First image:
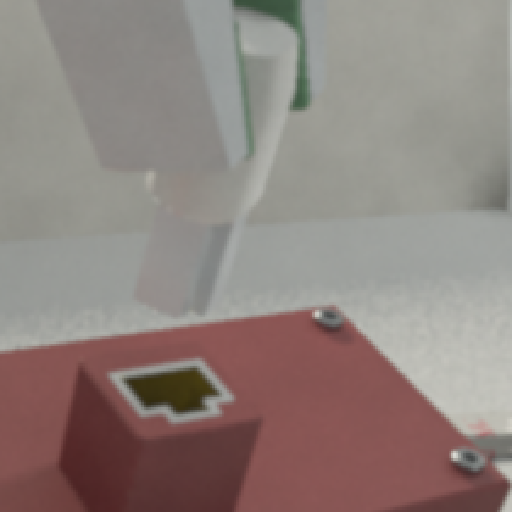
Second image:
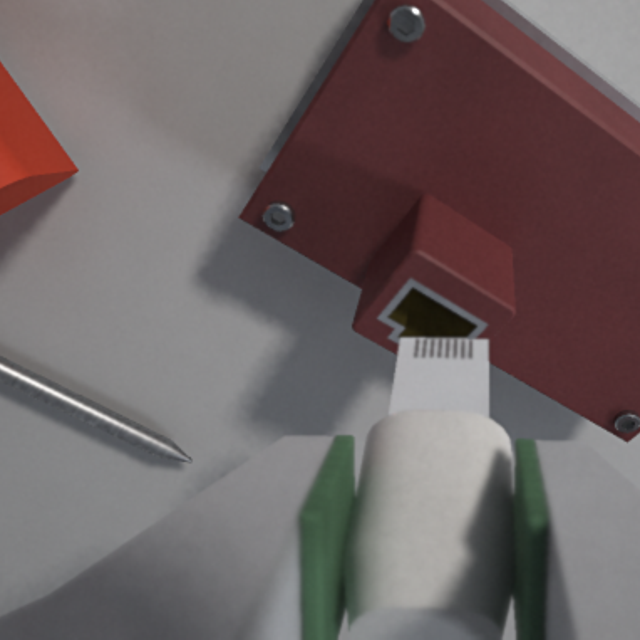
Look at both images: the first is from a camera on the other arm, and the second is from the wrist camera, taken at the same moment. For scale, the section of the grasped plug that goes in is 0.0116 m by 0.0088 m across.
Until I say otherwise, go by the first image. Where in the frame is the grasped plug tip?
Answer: (174, 293)
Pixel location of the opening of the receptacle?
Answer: (171, 387)
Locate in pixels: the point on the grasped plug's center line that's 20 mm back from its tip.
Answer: (214, 156)
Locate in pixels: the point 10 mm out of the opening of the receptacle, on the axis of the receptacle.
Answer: (187, 324)
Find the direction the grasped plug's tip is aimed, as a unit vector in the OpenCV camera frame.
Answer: [-0.28, 0.78, 0.56]
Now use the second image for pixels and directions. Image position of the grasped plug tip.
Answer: (444, 355)
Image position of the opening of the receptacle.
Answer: (432, 321)
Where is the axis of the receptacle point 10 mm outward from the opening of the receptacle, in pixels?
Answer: (427, 365)
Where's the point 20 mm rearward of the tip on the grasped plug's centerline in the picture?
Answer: (436, 481)
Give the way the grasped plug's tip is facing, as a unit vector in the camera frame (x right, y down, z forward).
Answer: [0.01, -0.54, 0.84]
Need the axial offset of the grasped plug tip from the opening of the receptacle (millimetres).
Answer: 12
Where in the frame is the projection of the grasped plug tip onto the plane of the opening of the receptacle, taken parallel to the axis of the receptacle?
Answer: (449, 303)
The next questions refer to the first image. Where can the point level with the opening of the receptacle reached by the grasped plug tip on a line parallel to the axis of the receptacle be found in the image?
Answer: (156, 368)
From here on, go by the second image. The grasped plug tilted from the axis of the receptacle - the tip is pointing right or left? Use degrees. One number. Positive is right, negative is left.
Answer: -0.7
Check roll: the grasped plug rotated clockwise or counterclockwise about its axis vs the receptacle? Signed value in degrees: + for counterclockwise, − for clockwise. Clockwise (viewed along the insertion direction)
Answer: 35.2
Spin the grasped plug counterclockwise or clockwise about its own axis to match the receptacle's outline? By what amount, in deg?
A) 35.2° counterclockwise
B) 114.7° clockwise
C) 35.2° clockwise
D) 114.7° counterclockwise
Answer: C
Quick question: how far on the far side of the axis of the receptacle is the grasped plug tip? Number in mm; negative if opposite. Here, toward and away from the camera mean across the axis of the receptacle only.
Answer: -4
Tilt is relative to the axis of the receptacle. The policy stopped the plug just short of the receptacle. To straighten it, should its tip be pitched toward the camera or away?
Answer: Its tip should be pitched away from the camera.
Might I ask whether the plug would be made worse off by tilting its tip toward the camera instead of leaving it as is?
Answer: Yes
